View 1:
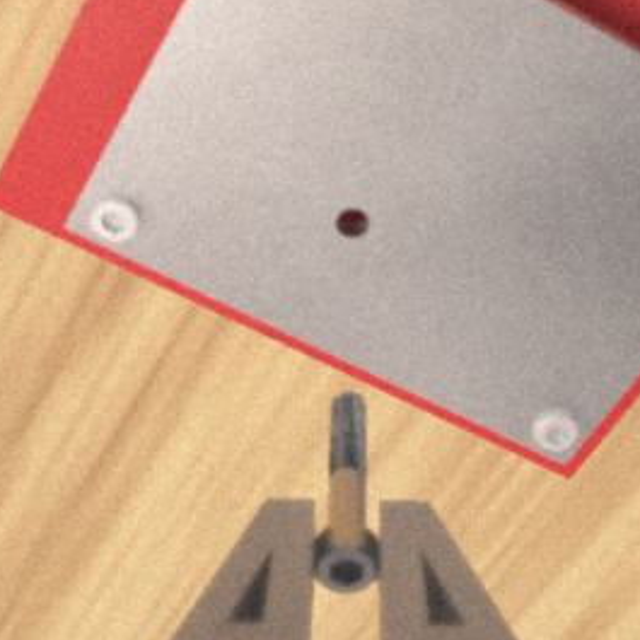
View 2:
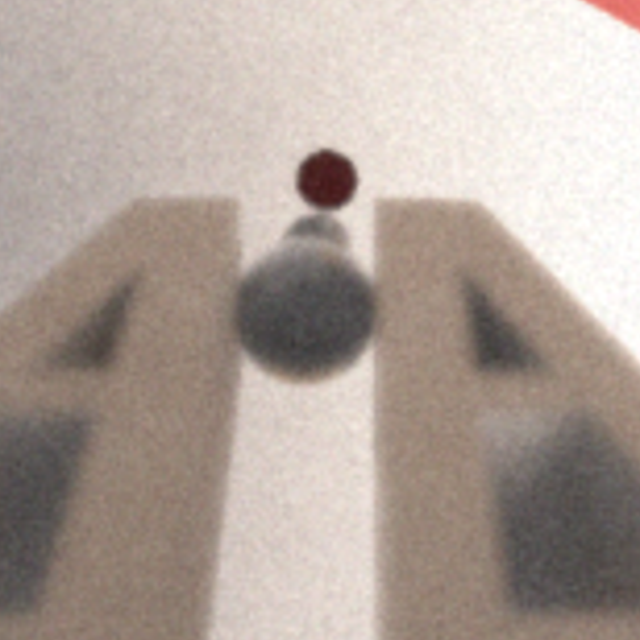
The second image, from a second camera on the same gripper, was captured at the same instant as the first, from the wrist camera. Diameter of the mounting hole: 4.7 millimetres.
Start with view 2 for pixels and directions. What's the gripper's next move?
It's lined up and straight, so slide it straight in.
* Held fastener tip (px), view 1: (348,404)
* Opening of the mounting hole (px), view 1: (352,223)
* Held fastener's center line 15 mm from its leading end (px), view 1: (347,498)
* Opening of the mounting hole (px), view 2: (326,180)
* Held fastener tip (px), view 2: (318,248)
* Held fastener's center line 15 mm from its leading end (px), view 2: (310,285)
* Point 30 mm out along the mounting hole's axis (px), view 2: (319,225)
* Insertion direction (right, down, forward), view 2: [-0.01, -0.14, 0.99]
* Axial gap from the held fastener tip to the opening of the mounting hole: 0.0411 m
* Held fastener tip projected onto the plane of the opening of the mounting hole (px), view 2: (329,181)
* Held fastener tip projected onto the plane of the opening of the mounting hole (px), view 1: (351,222)
